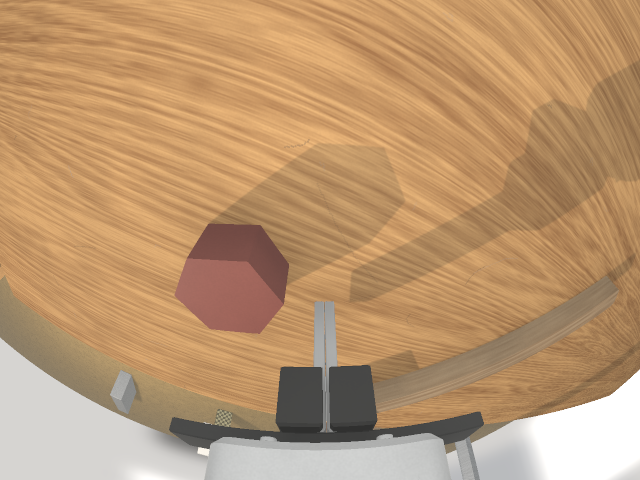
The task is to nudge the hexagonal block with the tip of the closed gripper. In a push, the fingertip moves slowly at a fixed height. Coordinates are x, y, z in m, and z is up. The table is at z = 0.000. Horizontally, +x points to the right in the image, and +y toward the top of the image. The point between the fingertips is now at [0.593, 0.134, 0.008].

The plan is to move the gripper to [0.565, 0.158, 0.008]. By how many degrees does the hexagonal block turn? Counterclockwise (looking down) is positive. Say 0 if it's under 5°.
27

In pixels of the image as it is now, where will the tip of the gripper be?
[259, 277]

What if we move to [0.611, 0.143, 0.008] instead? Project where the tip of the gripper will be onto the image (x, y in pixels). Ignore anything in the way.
[363, 301]
